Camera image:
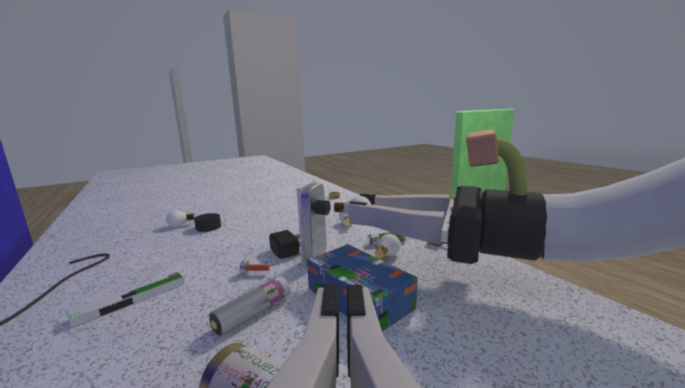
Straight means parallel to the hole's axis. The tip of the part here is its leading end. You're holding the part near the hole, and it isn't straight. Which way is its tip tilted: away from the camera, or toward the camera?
toward

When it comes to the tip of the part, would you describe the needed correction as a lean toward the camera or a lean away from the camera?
Away

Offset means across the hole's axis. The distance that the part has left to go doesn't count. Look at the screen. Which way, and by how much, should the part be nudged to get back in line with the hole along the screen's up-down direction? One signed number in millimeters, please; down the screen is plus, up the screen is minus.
+2 mm

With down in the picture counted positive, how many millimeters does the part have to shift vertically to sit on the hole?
2 mm
